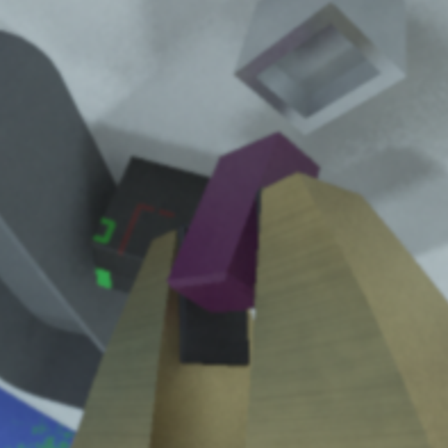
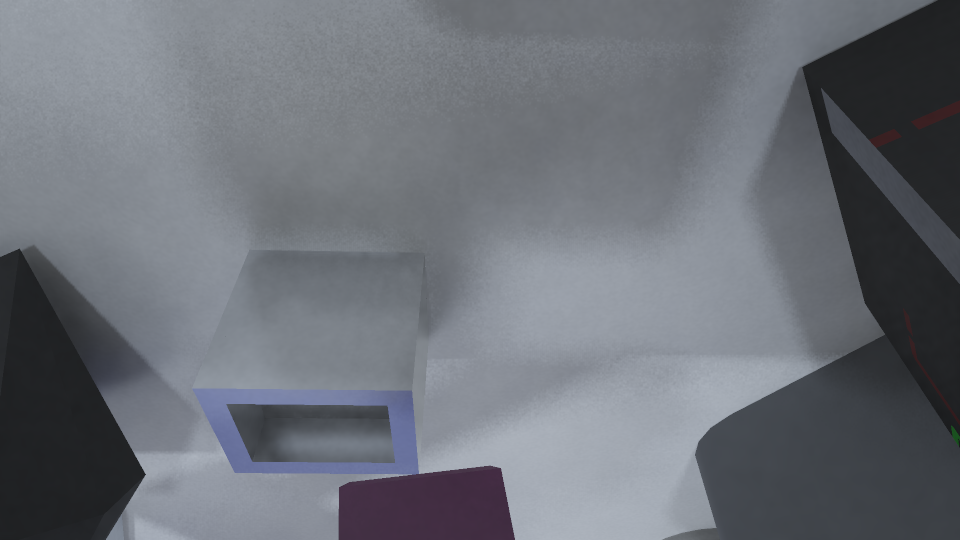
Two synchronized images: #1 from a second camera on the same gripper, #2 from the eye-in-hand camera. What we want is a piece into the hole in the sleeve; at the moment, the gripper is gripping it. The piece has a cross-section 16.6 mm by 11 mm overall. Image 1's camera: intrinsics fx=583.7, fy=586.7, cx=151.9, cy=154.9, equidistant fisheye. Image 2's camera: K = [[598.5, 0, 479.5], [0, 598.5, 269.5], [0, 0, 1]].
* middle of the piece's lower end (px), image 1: [270, 157]
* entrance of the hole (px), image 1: [317, 74]
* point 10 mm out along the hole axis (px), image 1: [310, 113]
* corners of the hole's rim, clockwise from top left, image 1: [255, 76], [330, 23], [381, 73], [305, 119]
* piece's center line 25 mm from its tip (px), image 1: [225, 278]
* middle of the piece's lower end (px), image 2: [421, 494]
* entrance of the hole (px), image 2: [316, 435]
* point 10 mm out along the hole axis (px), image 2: [299, 513]
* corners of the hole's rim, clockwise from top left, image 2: [226, 403], [387, 405], [395, 462], [252, 461]
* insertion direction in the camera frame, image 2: [-0.01, -0.68, 0.73]
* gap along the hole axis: 9.6 mm
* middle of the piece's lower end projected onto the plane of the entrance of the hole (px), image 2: [426, 419]
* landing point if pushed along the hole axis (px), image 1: [279, 120]
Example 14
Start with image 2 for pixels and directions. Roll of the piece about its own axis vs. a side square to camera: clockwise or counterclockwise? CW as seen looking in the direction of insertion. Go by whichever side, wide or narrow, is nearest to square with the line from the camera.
clockwise
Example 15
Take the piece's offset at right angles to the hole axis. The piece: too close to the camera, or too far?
Too close
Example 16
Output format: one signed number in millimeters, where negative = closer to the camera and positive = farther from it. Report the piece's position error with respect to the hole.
-6.2
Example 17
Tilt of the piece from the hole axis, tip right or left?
left
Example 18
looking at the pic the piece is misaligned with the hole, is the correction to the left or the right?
to the left
